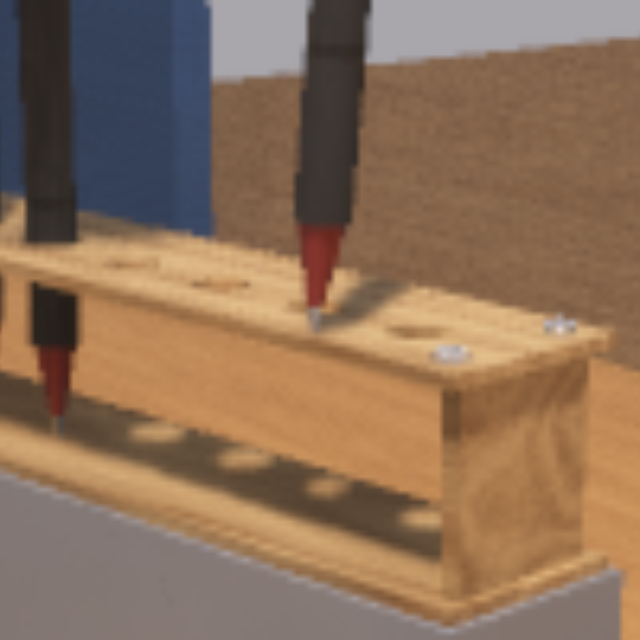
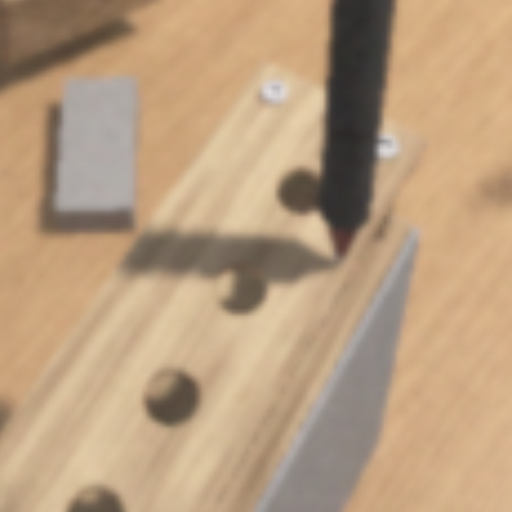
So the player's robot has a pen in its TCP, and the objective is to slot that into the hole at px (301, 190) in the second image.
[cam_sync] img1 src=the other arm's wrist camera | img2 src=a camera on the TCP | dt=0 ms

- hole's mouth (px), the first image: (417, 330)
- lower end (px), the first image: (313, 333)
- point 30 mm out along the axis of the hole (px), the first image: (420, 110)
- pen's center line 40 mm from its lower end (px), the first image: (337, 37)
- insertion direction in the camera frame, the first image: [0.00, 0.95, 0.31]
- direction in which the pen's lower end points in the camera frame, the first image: [-0.08, 0.94, 0.34]
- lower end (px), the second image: (339, 264)
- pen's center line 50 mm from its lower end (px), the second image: (358, 61)
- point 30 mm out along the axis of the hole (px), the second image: (304, 90)
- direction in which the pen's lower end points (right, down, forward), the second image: [0.04, 0.68, 0.73]
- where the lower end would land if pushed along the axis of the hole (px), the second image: (339, 264)
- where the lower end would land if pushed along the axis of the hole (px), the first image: (313, 334)
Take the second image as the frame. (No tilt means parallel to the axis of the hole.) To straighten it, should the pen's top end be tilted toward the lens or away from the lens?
Toward the lens, 5 degrees.
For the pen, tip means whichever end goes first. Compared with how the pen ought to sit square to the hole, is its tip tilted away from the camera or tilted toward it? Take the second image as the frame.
Toward it
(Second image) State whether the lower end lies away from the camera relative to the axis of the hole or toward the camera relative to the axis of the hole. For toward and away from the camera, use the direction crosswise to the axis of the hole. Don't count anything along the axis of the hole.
toward
